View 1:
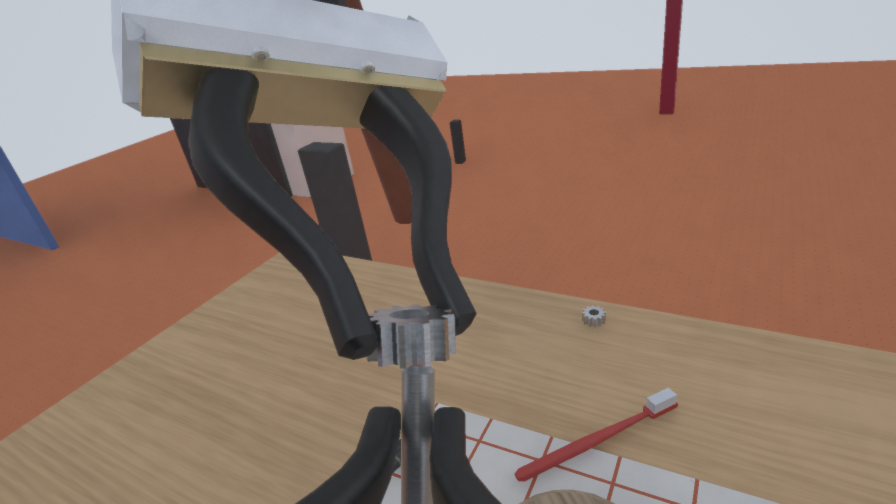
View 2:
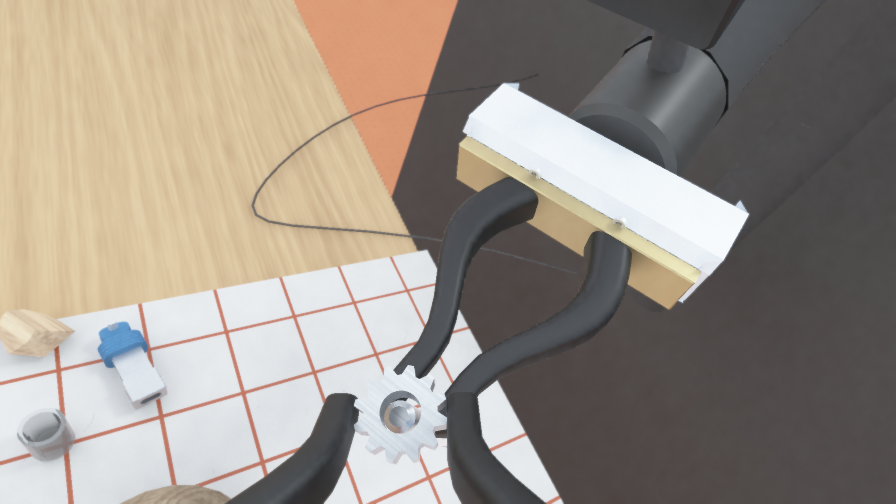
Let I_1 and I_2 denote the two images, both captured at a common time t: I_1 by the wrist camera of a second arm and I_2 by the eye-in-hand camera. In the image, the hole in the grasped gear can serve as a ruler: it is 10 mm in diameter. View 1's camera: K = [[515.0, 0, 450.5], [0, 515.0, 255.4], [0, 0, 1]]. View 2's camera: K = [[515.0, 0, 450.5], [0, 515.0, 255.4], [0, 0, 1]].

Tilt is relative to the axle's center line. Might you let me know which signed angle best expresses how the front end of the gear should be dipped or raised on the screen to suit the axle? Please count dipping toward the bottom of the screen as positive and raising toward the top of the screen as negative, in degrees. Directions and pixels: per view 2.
-4°

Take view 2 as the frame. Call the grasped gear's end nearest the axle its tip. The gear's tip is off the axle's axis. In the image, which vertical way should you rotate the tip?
Up

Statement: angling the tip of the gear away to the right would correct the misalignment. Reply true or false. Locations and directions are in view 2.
true

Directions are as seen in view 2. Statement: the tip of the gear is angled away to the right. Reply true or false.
false

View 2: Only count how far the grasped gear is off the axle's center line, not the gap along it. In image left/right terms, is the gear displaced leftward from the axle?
No

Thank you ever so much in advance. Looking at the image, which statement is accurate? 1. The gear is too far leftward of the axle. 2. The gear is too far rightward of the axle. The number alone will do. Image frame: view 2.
2

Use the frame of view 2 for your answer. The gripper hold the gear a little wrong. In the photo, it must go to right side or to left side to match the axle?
Left side
